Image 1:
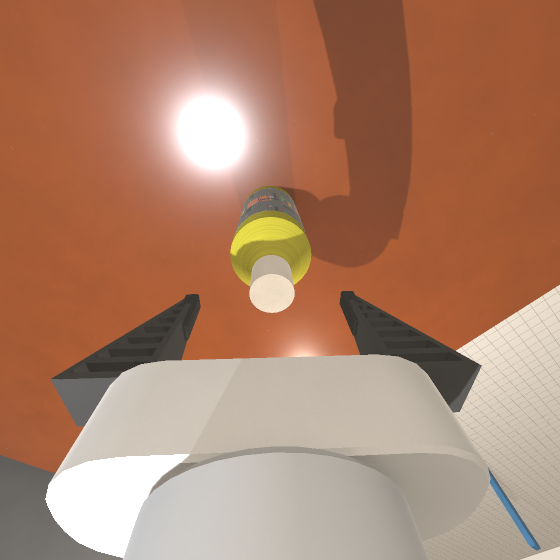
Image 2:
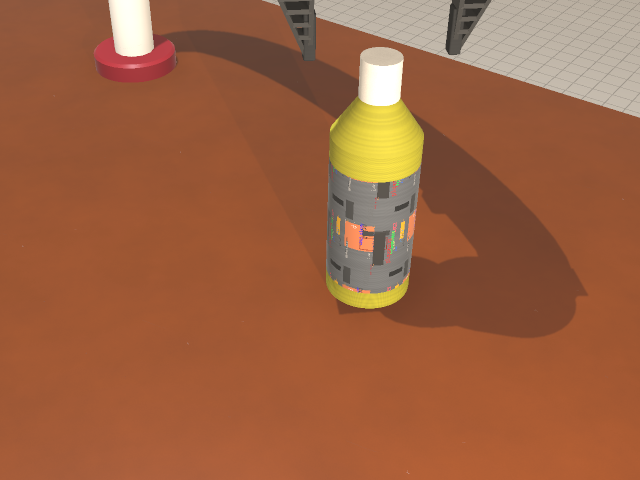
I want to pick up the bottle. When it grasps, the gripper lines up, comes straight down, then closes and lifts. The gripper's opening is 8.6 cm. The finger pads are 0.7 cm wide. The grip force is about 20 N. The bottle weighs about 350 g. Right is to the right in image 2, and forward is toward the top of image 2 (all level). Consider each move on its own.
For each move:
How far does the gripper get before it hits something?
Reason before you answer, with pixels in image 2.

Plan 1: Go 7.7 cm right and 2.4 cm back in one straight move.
Path of the gripper's tip: [381, 54] to [507, 73]
Height above the table: 19.3 cm to 19.3 cm
Nothing is in the way.
Answer: All the way

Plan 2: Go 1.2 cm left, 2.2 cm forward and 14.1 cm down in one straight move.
Path of the gripper's tip: [381, 54] to [352, 211]
Height above the table: 19.3 cm to 5.2 cm
After 7.4 cm, the body of the gripper hits the bottle at [367, 49].
Answer: About 7.4 cm

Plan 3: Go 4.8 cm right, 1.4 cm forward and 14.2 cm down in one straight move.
Path of the gripper's tip: [381, 54] to [431, 220]
Height above the table: 19.3 cm to 5.1 cm
After 5.5 cm, a finger hits the bottle at [339, 125].
Answer: About 5.5 cm
